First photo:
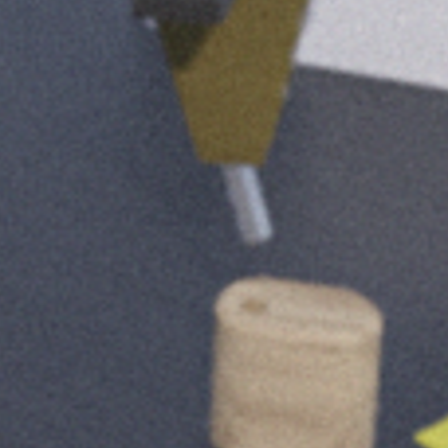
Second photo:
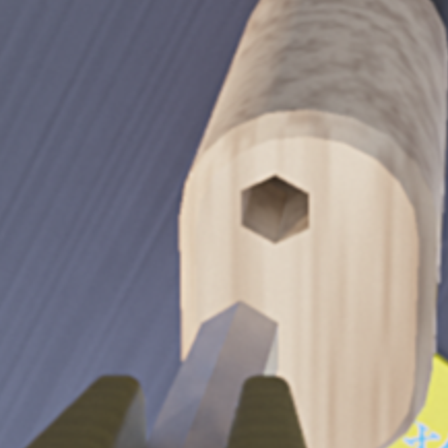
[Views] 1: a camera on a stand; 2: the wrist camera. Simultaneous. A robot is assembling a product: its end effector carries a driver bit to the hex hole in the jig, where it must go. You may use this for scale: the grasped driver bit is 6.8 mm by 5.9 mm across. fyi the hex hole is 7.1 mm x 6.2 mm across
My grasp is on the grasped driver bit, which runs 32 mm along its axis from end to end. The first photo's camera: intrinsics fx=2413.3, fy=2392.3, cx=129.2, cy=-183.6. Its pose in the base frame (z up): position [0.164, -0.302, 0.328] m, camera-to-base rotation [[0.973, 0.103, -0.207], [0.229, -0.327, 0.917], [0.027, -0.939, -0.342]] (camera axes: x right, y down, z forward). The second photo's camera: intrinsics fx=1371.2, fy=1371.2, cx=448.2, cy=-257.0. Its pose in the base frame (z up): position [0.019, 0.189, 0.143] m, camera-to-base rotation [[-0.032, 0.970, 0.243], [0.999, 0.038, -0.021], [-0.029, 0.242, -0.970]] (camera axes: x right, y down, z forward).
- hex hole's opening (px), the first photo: (253, 306)
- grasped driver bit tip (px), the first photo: (256, 237)
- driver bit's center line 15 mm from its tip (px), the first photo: (239, 177)
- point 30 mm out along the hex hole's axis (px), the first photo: (259, 190)
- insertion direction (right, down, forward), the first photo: [-0.03, 0.94, 0.34]
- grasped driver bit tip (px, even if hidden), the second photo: (240, 343)
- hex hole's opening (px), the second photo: (275, 209)
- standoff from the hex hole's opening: 18.0 mm
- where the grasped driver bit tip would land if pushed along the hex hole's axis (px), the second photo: (276, 209)
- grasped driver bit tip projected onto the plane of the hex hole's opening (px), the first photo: (253, 306)

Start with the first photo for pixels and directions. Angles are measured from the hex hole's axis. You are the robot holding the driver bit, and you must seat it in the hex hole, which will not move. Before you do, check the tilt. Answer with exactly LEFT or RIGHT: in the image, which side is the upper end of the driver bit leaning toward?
LEFT

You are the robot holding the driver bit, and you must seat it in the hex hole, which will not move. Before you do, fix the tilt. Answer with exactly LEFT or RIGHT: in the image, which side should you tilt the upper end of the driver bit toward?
RIGHT

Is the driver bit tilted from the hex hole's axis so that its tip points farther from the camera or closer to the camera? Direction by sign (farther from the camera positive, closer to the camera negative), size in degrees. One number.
-5

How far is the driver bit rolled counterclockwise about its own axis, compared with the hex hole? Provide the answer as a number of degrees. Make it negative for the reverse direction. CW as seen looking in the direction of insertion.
1

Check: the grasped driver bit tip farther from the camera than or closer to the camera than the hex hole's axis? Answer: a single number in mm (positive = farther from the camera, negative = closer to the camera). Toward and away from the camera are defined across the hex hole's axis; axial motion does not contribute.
0.1
